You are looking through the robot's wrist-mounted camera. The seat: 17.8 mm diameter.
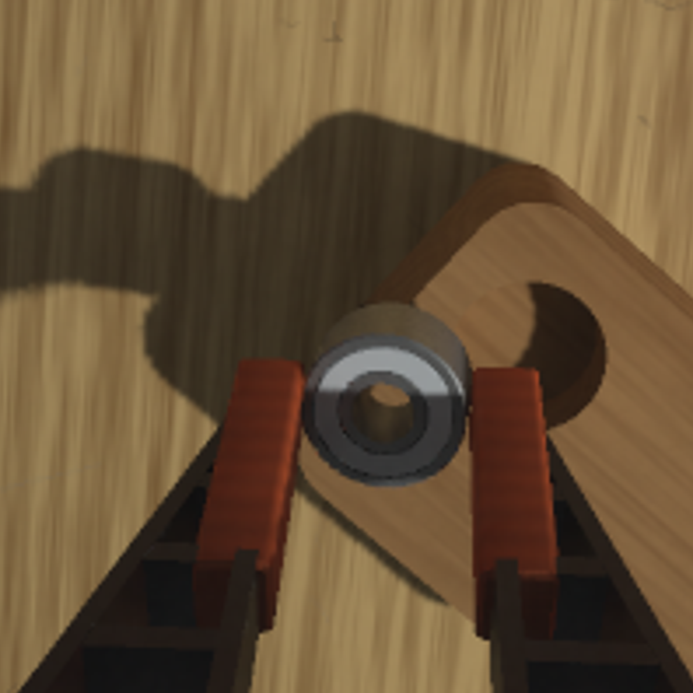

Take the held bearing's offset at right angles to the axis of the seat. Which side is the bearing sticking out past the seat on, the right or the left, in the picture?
left
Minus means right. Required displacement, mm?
-14.9 mm
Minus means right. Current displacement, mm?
14.9 mm
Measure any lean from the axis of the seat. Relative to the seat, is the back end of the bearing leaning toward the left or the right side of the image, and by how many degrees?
Toward the left side, 6 degrees
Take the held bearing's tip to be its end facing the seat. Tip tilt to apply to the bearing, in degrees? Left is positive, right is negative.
+6°
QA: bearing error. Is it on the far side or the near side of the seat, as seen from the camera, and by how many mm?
Near side, 1.9 mm
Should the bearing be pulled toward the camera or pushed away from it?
pushed
